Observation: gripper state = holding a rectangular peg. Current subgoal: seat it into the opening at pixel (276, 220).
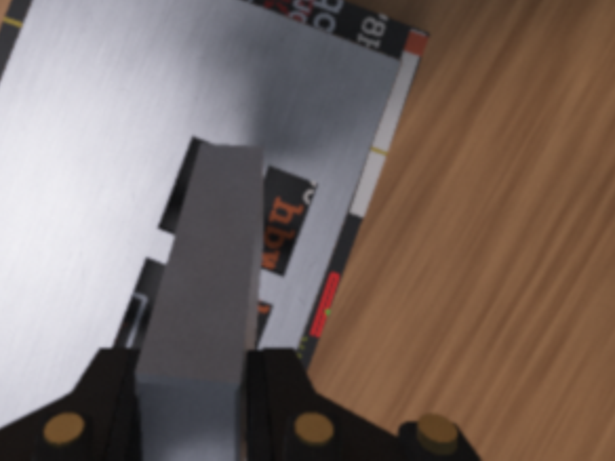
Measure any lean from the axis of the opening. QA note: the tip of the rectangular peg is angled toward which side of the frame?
Right
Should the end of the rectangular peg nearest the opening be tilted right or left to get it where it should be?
left
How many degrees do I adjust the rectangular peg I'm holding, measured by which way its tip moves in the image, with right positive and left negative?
-10°
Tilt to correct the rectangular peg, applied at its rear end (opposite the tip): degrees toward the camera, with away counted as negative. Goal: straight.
16°
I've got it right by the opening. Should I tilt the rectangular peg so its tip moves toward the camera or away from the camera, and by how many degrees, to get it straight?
Tip away from the camera, 16°
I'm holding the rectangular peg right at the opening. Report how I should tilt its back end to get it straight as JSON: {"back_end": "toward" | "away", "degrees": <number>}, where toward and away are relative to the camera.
{"back_end": "toward", "degrees": 16}
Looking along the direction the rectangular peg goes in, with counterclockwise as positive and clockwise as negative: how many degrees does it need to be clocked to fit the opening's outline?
-20°
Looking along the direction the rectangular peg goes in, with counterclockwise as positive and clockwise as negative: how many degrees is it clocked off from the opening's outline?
20°
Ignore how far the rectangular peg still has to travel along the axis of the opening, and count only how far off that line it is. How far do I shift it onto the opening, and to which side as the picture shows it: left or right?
10.0 mm to the right
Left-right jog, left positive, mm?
-10.0 mm
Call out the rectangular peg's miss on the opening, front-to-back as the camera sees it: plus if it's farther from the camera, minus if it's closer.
-20.6 mm
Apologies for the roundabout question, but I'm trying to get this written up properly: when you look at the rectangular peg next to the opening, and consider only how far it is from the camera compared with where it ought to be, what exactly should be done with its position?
Move it farther from the camera
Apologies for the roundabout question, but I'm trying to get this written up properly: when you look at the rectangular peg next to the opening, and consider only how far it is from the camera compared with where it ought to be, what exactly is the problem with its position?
It's too close to the camera
